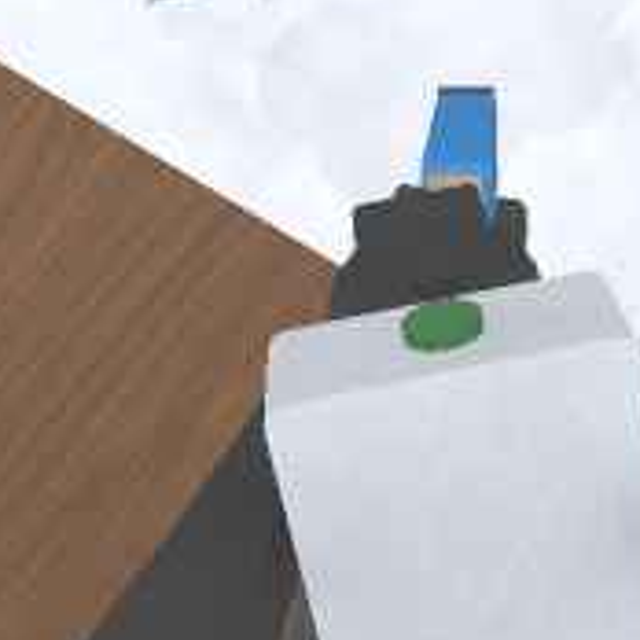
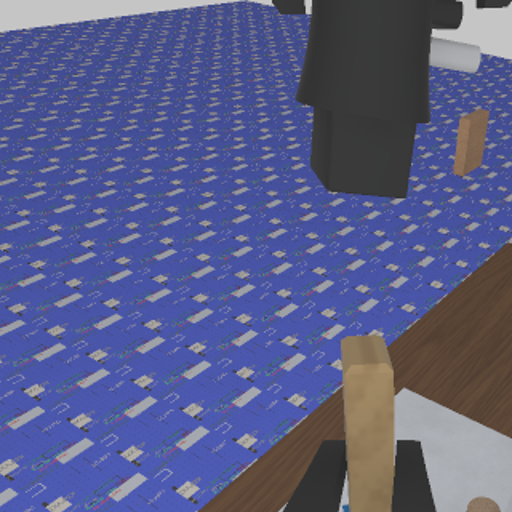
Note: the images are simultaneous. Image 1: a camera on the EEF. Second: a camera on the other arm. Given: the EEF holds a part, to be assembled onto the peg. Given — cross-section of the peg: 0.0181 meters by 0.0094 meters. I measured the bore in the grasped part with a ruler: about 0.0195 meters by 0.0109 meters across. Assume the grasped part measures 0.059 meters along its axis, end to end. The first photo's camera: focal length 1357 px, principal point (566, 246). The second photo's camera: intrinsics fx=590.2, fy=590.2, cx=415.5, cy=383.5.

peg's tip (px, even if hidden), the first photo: (446, 311)
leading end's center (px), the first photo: (431, 282)
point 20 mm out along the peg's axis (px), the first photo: (440, 364)
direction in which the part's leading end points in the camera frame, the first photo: [-0.17, -0.37, 0.91]
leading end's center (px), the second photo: (355, 182)
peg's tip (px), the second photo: (365, 349)
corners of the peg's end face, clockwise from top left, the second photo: (347, 336), (378, 334), (385, 363), (351, 365)
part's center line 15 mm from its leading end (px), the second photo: (363, 102)
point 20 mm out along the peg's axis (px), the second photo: (362, 251)
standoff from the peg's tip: 31 mm
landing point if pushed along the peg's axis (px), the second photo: (360, 323)
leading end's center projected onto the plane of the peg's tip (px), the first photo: (442, 211)
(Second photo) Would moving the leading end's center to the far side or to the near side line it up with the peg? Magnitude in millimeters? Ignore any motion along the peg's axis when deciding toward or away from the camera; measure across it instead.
16 mm to the near side
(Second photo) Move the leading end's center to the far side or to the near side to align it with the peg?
near side
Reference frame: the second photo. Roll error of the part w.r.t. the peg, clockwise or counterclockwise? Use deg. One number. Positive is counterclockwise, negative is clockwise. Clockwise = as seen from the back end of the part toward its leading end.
8
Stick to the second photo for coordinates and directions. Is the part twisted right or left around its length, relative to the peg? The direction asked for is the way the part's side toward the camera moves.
right
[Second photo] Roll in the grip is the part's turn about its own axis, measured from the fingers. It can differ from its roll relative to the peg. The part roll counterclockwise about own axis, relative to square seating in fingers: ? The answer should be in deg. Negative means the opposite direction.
7
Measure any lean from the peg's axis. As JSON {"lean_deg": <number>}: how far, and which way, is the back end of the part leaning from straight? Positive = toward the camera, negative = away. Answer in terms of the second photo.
{"lean_deg": 3}
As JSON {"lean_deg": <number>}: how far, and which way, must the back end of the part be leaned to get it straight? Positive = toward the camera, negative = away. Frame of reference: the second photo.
{"lean_deg": -3}
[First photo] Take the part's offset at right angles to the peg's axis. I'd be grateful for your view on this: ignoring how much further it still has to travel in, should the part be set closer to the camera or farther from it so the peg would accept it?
farther
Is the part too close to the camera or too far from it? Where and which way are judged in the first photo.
Too close
